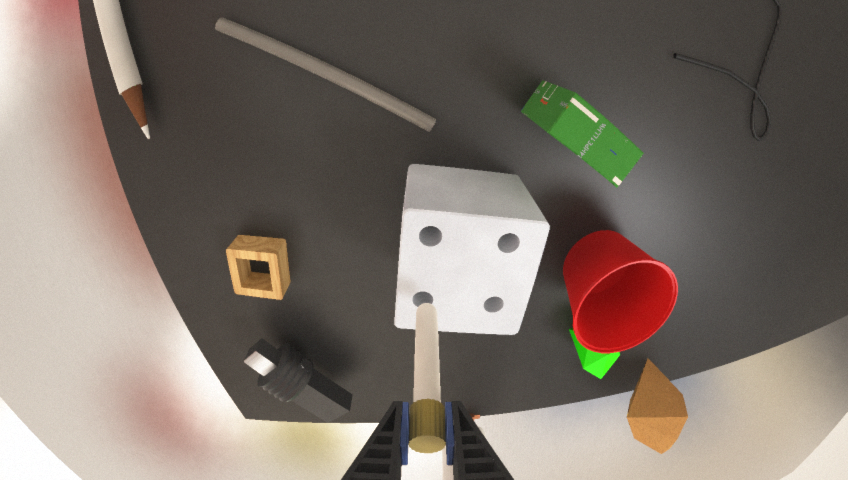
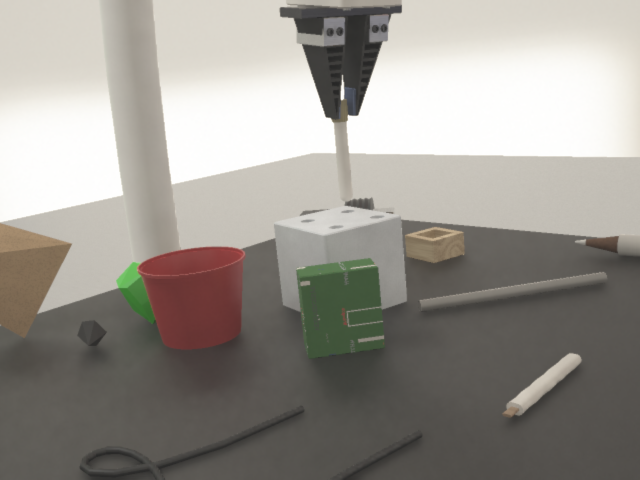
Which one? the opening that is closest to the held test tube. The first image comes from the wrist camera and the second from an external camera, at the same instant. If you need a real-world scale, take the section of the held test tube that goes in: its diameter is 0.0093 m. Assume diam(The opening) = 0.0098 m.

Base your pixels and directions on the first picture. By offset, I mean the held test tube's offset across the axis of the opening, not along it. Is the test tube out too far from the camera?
No
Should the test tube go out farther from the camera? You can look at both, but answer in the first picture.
Yes
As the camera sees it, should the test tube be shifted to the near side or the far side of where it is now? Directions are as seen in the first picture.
the far side
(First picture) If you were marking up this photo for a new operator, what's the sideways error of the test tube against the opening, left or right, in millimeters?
Right, 1.7 mm
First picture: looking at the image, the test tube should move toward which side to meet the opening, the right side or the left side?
the left side
